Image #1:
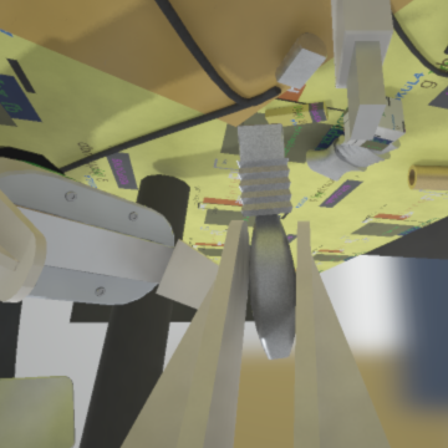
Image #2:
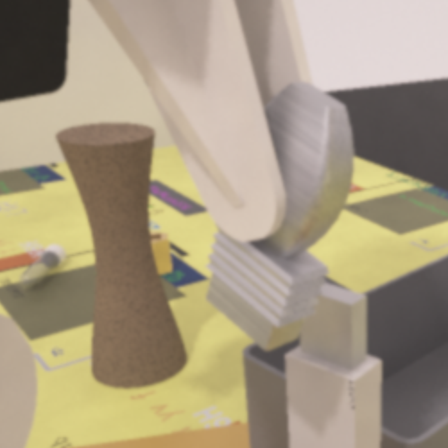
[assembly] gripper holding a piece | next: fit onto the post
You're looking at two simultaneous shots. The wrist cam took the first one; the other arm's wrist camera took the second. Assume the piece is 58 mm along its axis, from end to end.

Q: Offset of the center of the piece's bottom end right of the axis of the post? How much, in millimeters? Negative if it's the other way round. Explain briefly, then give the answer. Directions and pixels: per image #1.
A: Leading end at [260, 133], post at [366, 123]
Gap along the axis ≈ 4.0 mm
Pushed straight on, it lands at [260, 121]
Its miss has a component of 106.3 px left
Scale that way ≈ 3.61 px/mm
Offset = 106.3 / 3.61 = 29.4 mm
=> -29.4

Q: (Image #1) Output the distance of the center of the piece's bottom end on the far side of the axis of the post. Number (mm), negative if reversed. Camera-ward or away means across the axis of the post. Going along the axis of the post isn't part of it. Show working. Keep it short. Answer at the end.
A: Image #1: leading end at [260, 133], post at [366, 123]
Image #2: leading end at [251, 318], post at [332, 291]
Let g be the gap along the axis, d the offset away from image #1's camera, and s the offset to the right in image #1
s ≈ -29.5 mm
In image #1 it looks -0.7 mm out along the axis: 0.86 g + 0.51 d + 0.08 s = -0.7
In image #2 it looks -19.4 mm across the axis (right is positive): 0.82 d + 0.57 s = -19.4
Solving: g = 3.8 mm, d = -3.2 mm
=> -3.2

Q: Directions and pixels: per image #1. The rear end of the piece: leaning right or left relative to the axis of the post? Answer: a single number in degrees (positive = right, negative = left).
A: +3

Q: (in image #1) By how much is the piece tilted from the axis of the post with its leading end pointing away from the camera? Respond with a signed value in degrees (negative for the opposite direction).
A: -19

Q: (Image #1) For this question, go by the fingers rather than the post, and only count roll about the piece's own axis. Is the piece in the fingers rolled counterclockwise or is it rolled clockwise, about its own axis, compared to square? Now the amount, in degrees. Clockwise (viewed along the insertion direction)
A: clockwise, 6 degrees

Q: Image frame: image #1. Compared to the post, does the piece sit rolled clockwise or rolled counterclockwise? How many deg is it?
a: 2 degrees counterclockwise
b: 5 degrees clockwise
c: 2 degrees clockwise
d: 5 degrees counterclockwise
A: b

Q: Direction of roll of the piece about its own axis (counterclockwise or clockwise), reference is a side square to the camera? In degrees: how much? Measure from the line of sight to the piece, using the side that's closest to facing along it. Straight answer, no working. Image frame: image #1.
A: clockwise, 1 degree
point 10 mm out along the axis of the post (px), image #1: [369, 155]
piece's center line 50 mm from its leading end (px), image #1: [275, 318]
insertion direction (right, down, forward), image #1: [-0.02, -0.94, 0.34]
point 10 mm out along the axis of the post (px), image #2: [331, 258]
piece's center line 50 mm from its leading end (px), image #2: [307, 132]
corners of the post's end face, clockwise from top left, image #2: [298, 287], [314, 279], [366, 295], [351, 304]
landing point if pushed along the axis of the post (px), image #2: [252, 333]

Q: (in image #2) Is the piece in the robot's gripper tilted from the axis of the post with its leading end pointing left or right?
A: left

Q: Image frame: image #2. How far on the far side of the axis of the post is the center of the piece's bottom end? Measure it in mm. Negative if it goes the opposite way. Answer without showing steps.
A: -21.3

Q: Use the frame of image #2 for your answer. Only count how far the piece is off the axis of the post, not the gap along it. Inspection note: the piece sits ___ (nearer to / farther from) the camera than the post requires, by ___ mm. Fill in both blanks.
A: Nearer to, 21.3 mm
